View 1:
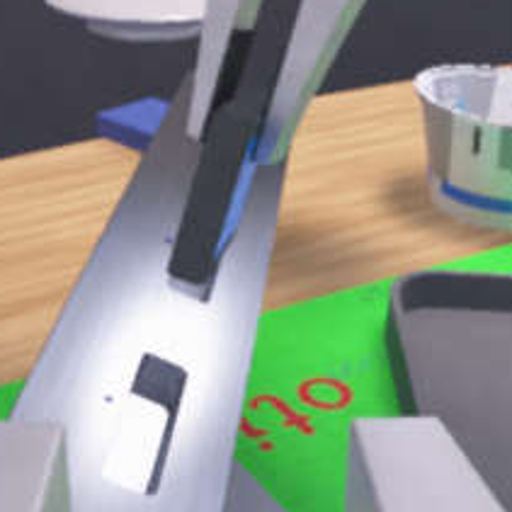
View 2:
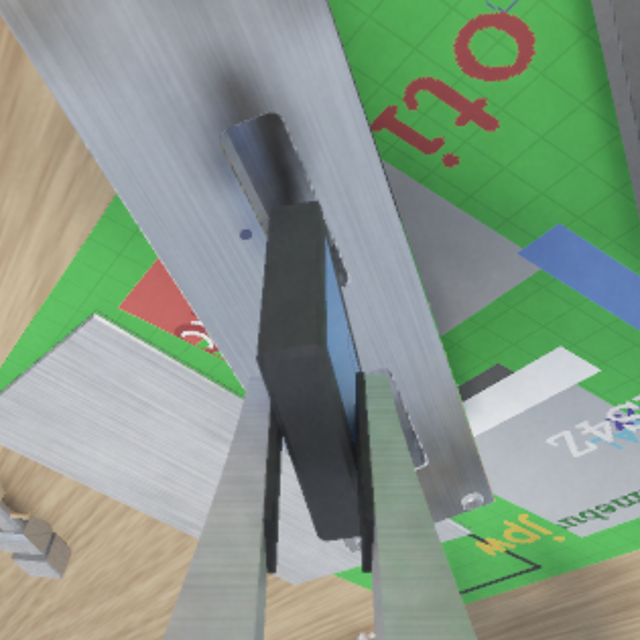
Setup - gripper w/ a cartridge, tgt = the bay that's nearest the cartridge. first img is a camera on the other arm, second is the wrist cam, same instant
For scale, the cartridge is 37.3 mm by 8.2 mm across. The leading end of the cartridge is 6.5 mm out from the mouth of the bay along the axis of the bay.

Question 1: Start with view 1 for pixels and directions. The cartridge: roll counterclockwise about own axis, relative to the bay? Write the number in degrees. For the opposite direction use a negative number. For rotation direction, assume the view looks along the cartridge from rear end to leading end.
-7

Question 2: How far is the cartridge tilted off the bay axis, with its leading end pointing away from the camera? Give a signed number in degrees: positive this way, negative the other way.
-9

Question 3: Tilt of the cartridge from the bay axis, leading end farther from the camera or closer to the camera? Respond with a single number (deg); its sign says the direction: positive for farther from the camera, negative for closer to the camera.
-9

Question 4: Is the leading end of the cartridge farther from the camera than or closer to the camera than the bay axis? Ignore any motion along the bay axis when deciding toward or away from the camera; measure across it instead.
closer

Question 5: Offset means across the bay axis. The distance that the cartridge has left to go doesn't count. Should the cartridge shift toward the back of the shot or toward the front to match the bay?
Toward the back

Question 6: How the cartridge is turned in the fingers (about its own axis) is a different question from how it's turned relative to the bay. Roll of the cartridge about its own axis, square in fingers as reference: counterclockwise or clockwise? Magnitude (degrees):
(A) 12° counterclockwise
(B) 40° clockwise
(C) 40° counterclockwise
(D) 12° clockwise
A

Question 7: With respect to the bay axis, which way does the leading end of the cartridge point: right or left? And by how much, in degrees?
9° right

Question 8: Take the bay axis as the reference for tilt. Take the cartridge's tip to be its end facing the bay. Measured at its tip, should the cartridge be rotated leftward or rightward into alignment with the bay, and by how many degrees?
Leftward, 9°
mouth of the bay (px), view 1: [200, 255]
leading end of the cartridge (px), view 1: [201, 257]
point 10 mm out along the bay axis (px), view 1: [217, 221]
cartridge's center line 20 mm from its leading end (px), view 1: [227, 171]
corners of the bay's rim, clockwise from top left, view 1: [193, 212], [228, 228], [207, 305], [166, 287]
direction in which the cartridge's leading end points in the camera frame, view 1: [-0.28, 0.88, 0.39]
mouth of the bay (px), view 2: [290, 216]
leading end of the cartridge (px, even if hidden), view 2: [318, 295]
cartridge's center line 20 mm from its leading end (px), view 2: [319, 377]
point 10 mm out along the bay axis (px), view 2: [301, 255]
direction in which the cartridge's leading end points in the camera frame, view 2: [-0.01, -0.58, 0.81]
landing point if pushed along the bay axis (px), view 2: [311, 269]
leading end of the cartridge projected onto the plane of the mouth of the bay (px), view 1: [189, 280]
